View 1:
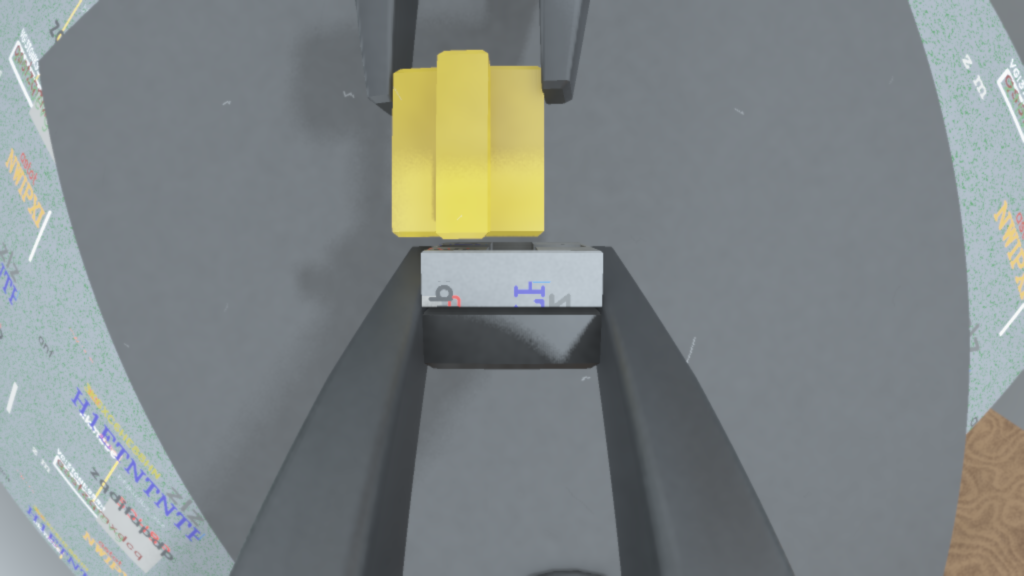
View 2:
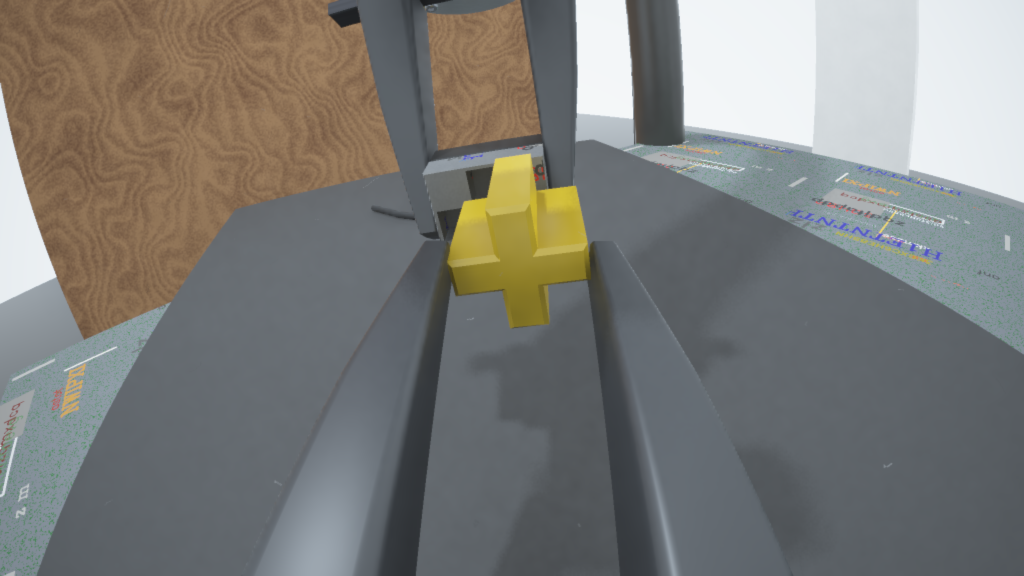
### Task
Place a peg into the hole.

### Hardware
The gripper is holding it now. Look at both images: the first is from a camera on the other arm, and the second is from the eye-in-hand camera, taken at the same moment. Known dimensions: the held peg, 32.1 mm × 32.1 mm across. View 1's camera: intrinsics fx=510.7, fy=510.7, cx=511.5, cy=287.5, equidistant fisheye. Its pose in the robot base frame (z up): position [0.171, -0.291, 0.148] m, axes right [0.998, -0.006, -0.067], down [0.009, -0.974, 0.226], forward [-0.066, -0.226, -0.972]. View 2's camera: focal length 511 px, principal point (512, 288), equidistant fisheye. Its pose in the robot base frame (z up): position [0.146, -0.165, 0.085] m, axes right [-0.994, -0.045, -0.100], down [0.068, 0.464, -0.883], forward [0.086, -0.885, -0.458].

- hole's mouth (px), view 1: (512, 245)
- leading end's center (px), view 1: (469, 235)
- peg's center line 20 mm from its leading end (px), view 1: (469, 144)
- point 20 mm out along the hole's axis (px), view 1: (512, 156)
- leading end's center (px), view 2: (522, 207)
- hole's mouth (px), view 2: (493, 219)
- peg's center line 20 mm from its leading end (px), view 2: (520, 238)
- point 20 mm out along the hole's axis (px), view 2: (487, 251)
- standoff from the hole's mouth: 2 mm
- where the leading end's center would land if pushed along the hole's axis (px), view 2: (522, 203)
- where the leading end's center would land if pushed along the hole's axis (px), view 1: (469, 246)
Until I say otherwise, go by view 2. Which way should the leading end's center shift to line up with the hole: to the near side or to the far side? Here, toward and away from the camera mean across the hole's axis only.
far side
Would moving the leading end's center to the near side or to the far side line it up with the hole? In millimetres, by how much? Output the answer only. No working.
6 mm to the far side
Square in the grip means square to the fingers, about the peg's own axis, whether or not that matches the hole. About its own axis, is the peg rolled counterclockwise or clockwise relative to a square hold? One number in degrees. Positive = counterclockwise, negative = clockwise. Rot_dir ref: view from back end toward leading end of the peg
9
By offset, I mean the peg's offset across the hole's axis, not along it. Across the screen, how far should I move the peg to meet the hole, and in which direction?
8 mm to the left
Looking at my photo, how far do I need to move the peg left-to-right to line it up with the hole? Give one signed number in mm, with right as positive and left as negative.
-8 mm
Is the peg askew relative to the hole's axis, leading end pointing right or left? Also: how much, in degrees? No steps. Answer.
0 degrees
